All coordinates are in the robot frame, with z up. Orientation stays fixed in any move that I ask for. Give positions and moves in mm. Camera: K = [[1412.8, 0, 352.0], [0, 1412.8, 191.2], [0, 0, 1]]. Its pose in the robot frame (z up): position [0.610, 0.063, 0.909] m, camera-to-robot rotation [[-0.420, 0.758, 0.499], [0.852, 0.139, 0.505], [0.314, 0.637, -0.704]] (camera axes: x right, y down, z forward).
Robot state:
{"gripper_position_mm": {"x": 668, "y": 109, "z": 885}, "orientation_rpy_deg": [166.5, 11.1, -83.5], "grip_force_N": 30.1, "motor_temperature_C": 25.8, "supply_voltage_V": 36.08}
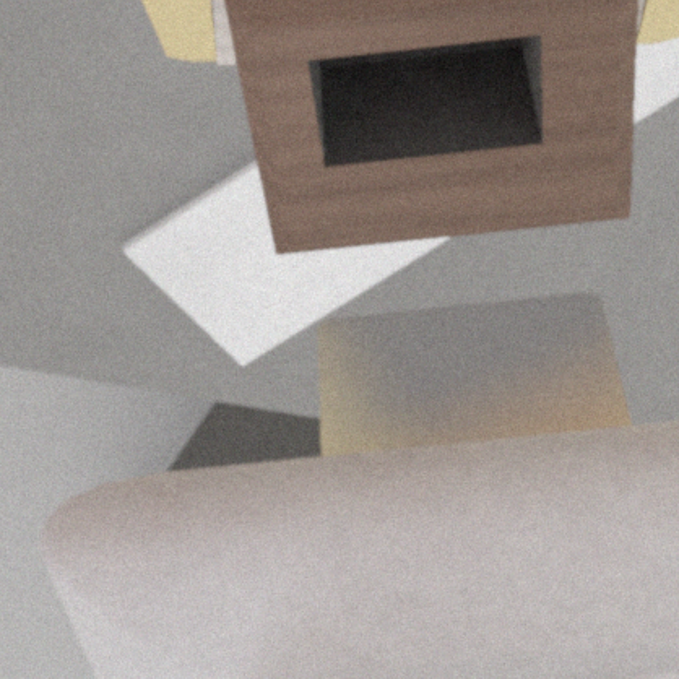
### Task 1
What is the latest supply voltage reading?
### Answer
36.08 V
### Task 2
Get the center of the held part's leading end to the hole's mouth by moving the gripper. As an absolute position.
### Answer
{"x": 665, "y": 116, "z": 859}
